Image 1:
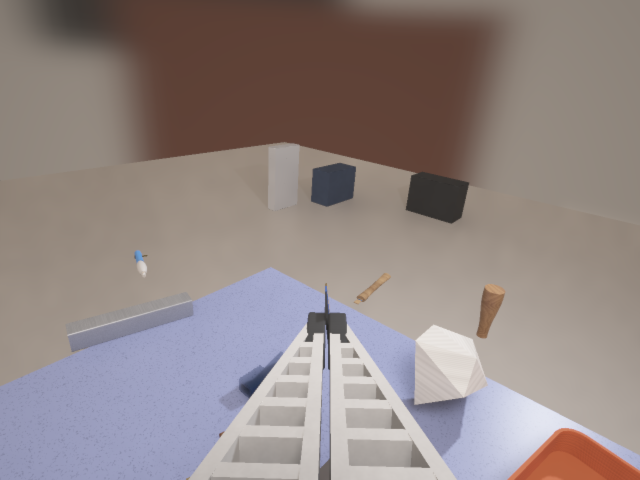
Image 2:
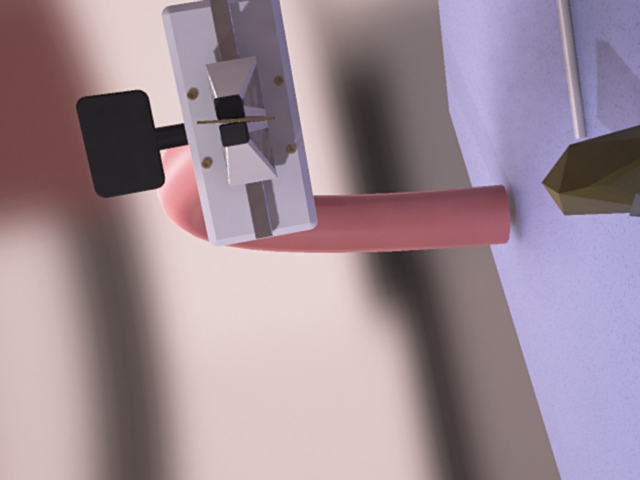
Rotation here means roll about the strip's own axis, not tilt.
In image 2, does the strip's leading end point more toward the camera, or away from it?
toward

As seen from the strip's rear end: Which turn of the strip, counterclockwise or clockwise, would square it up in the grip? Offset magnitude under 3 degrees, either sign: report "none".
clockwise

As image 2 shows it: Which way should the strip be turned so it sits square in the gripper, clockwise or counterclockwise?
counterclockwise
